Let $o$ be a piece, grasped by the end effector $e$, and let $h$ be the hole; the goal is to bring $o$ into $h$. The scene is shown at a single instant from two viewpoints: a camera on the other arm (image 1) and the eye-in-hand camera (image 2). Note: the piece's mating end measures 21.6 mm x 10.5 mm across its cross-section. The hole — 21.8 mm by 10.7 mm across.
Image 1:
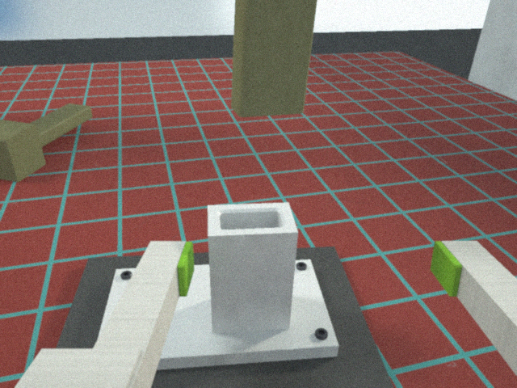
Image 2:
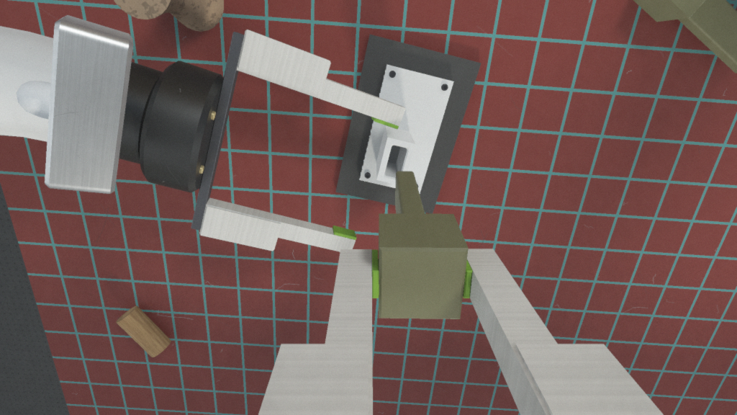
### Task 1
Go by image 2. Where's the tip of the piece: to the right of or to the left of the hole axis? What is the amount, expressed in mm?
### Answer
1.6 mm right

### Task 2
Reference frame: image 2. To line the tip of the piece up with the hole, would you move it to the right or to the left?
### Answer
Left

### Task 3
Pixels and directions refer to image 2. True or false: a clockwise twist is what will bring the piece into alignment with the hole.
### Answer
True

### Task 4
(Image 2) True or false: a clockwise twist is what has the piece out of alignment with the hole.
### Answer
False

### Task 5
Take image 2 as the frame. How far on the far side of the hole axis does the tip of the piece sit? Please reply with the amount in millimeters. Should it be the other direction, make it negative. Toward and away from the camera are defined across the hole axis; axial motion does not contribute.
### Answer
6.4

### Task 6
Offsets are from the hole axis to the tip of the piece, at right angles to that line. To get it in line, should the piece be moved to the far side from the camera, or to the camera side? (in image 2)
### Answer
To the camera side, 6.4 mm.

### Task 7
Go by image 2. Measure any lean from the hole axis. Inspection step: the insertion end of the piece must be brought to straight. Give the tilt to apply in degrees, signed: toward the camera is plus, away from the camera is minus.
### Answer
-2°

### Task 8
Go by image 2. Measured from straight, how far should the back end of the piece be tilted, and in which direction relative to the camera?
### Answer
2°, toward the camera

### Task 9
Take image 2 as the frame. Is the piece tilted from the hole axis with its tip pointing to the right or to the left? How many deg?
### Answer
1° right

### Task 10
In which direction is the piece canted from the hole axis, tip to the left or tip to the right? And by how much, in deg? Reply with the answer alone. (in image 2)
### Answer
1° right
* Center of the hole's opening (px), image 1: (250, 218)
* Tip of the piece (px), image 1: (267, 109)
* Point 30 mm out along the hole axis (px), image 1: (252, 139)
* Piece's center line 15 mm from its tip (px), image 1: (271, 61)
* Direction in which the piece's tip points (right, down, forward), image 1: [-0.07, 0.86, 0.51]
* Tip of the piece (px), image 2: (404, 188)
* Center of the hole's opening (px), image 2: (395, 162)
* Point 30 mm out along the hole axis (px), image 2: (398, 175)
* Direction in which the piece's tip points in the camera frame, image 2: [0.02, -0.40, 0.91]
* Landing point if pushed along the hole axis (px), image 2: (400, 170)
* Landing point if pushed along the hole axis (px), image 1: (263, 211)
